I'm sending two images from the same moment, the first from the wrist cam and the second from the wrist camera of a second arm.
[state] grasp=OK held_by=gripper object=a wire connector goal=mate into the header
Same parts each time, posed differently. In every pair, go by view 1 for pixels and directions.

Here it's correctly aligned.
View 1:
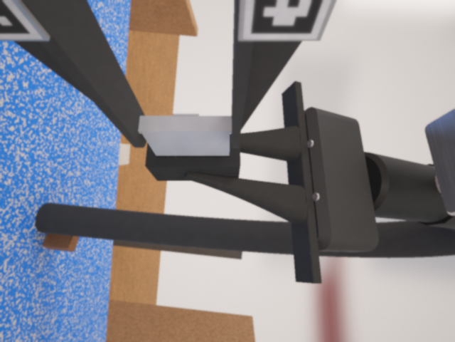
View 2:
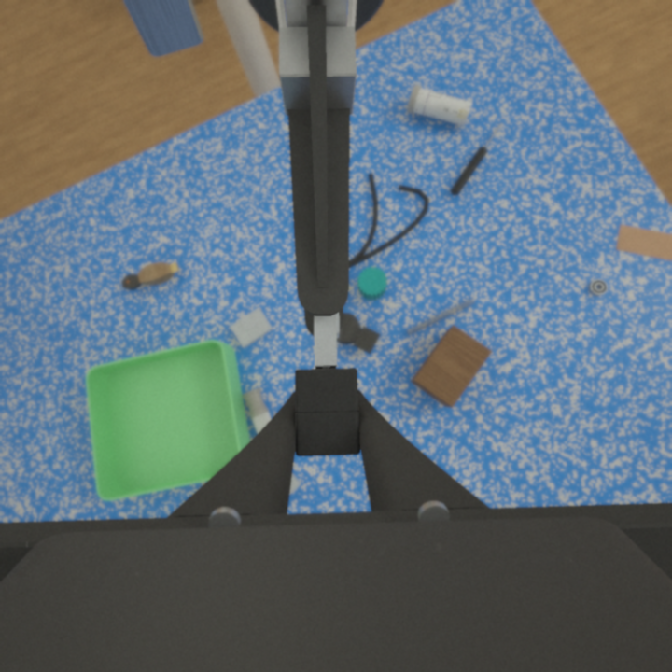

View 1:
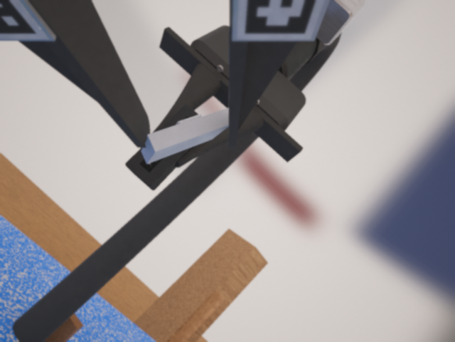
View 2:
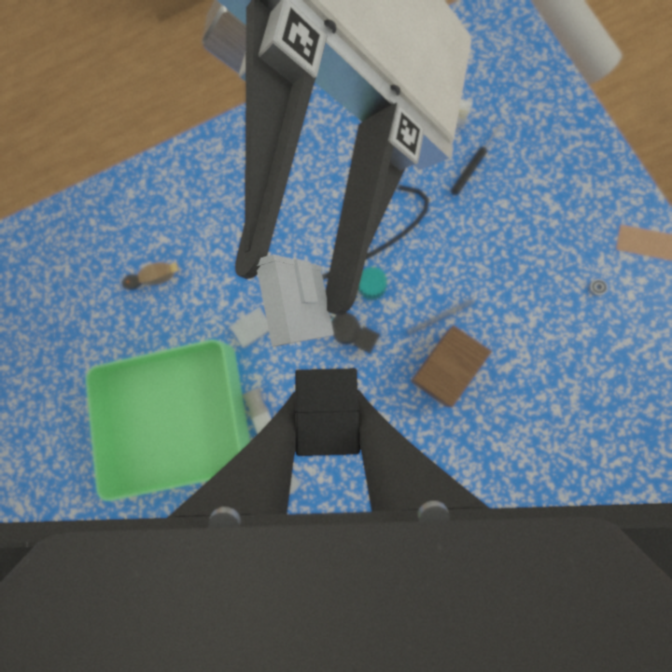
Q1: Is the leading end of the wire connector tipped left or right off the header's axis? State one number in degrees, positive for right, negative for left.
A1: -14

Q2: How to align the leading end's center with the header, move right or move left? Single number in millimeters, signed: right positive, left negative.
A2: -5.3

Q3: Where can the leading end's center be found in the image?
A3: (178, 145)

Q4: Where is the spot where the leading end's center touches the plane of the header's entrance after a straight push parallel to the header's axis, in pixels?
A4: (178, 150)

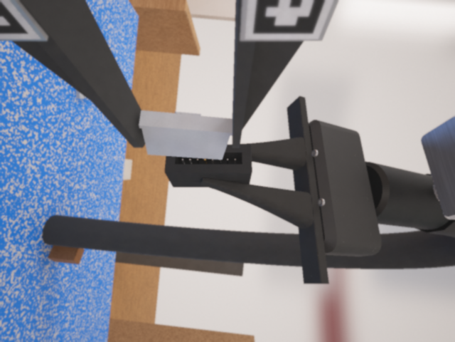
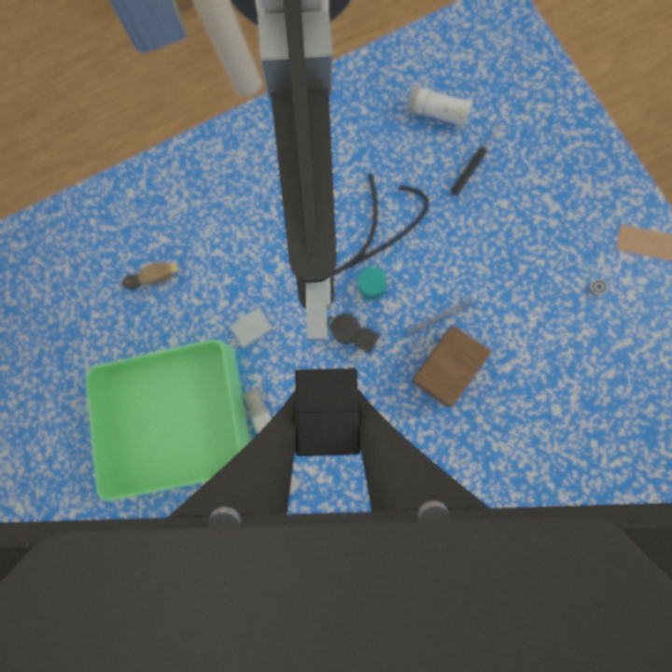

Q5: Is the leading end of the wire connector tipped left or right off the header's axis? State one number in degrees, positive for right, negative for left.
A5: -9

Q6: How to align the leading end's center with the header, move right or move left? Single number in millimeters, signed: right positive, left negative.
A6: 10.8

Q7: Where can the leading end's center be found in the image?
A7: (186, 151)

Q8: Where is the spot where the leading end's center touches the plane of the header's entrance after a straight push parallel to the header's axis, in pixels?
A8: (189, 162)

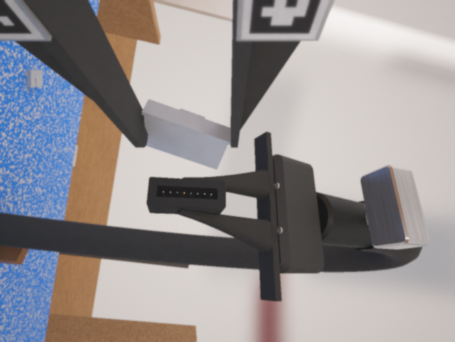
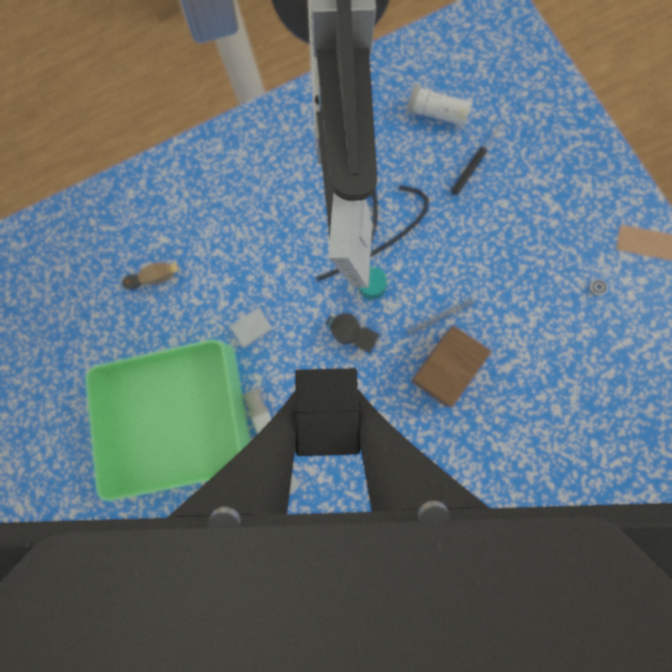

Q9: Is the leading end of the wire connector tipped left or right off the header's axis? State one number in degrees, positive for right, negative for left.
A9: -2

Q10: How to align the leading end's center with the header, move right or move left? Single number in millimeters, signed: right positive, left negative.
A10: 5.3

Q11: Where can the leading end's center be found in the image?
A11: (184, 152)

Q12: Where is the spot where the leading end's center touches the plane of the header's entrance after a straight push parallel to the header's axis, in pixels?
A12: (181, 176)
